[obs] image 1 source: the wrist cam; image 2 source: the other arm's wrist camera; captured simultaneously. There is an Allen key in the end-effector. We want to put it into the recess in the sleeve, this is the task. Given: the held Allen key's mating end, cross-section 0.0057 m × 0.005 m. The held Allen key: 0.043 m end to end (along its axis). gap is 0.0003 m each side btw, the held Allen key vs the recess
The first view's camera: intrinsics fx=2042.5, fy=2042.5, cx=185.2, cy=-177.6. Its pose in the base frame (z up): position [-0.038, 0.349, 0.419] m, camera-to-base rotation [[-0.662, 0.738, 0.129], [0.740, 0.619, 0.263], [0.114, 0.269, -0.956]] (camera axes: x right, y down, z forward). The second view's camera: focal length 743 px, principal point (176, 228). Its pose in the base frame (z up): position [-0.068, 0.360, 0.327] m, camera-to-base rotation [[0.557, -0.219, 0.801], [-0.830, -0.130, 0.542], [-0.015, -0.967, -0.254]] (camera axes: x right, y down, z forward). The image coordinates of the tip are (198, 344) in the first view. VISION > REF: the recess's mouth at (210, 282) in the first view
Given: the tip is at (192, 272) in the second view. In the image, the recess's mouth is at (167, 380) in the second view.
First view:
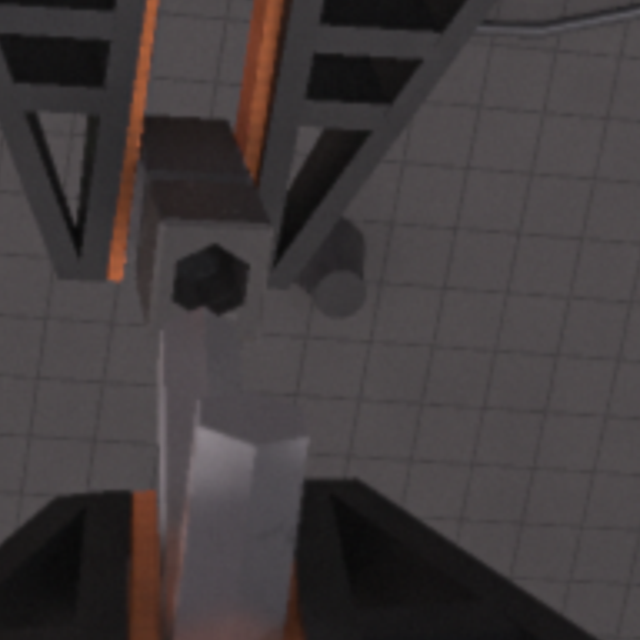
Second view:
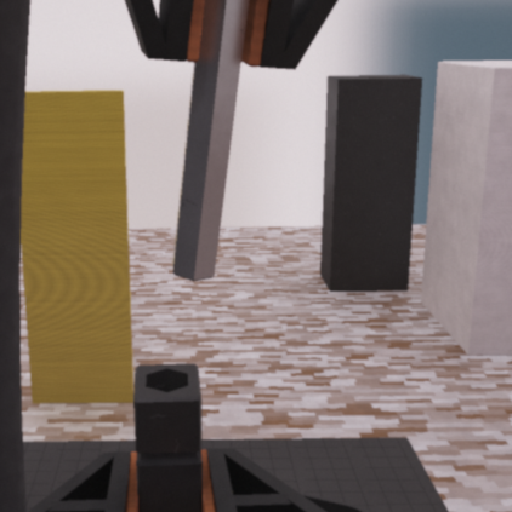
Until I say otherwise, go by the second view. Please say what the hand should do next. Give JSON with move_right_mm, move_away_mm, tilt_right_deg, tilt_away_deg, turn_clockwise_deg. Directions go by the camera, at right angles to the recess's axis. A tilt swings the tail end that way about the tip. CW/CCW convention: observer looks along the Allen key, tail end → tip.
{"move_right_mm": -3.5, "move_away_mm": 3.0, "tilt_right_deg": -7, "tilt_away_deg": 3, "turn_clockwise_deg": 0}
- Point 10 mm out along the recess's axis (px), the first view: (230, 345)
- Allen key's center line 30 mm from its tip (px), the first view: (211, 584)
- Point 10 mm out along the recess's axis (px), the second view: (165, 310)
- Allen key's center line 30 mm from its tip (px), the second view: (222, 18)
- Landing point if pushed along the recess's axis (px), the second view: (194, 391)
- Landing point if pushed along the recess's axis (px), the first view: (169, 242)
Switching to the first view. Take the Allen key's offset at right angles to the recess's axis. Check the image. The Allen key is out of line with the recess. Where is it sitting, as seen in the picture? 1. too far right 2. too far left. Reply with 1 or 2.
2
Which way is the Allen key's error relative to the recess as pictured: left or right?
Left
